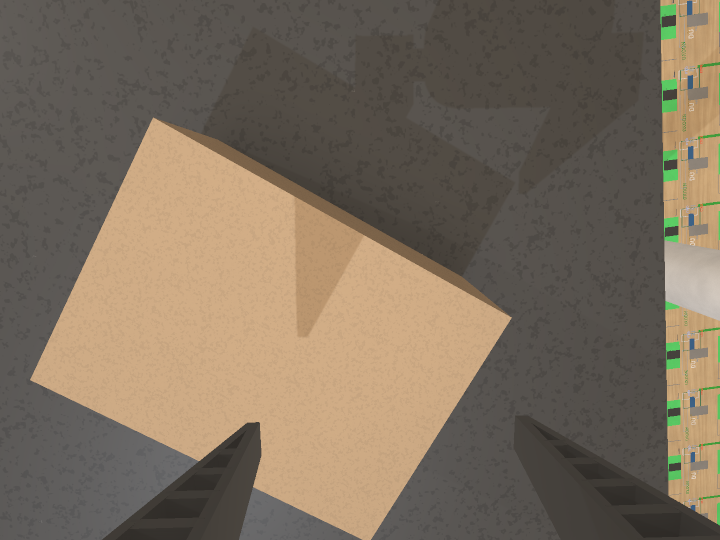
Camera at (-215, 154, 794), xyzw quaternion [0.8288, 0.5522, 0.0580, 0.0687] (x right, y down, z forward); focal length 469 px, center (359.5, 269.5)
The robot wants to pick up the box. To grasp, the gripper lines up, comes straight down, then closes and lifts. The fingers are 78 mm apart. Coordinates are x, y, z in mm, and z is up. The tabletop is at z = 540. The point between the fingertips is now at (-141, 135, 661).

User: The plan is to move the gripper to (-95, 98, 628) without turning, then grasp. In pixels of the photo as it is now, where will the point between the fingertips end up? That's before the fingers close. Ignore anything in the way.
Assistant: (337, 522)

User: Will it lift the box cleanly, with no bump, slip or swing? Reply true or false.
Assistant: false
